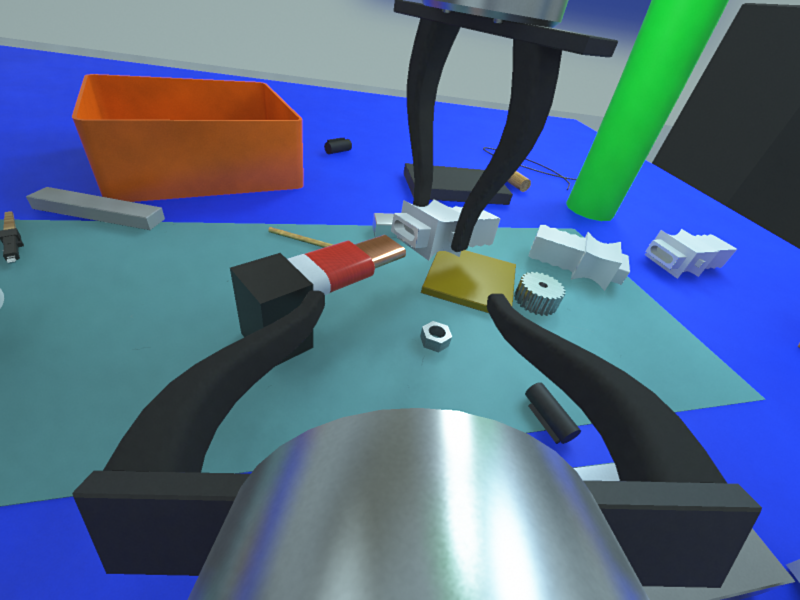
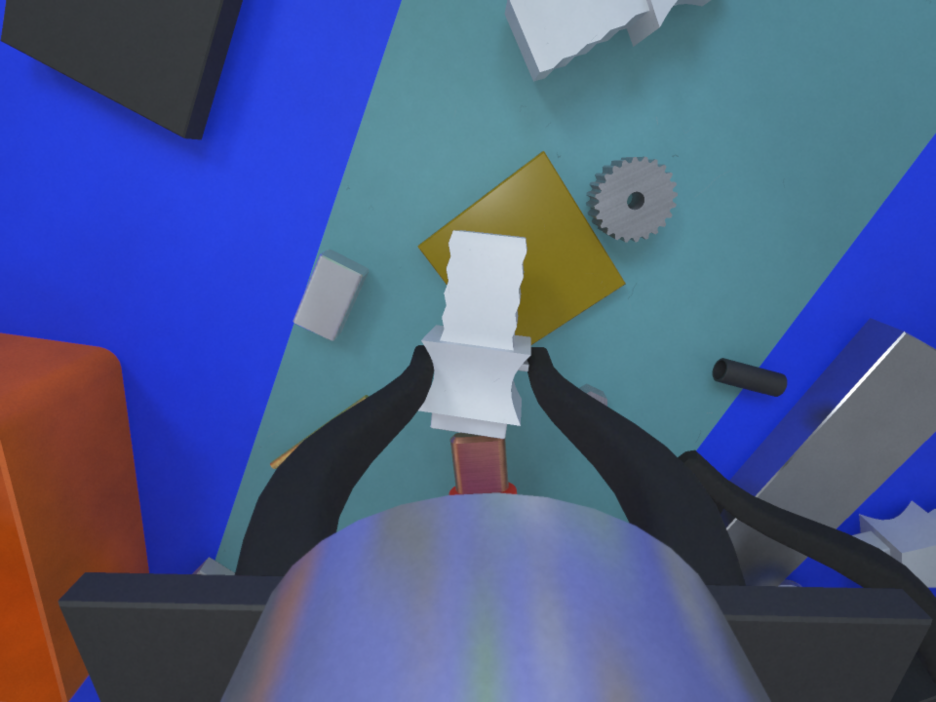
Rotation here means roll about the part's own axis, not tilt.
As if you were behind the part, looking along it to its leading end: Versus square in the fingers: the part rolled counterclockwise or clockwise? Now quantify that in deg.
clockwise, 6°
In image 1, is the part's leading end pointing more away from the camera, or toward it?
toward
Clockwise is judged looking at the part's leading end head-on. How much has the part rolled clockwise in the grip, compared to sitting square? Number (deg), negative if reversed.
-6
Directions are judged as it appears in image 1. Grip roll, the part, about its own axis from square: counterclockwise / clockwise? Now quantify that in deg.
counterclockwise, 6°
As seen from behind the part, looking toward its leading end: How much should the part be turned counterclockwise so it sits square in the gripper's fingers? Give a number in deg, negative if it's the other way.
+6
